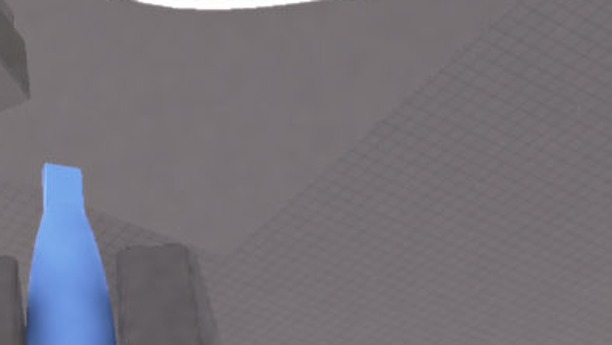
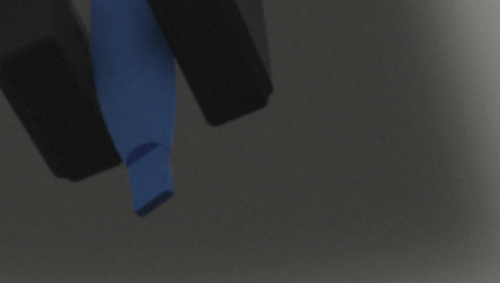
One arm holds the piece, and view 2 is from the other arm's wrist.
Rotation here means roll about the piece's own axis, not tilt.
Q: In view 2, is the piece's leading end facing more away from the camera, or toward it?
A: Toward
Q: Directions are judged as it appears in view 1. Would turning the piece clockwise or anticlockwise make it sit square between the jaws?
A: Anticlockwise
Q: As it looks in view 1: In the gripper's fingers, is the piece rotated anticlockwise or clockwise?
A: Clockwise
